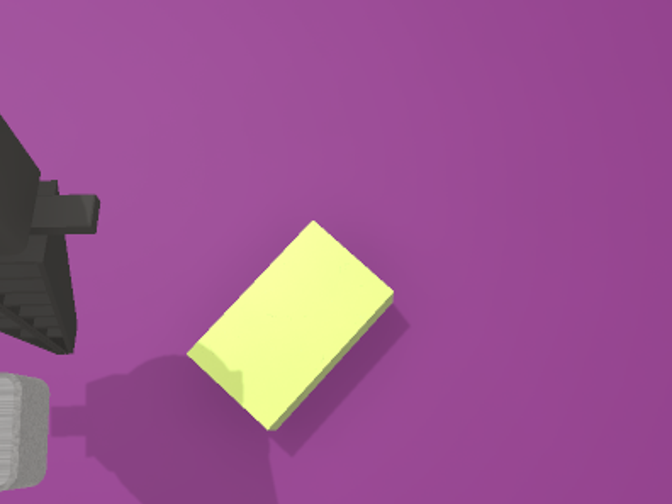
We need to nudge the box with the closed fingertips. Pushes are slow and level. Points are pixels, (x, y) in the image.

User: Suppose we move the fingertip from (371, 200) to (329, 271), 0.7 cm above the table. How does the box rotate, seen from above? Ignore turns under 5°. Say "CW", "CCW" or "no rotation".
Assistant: no rotation
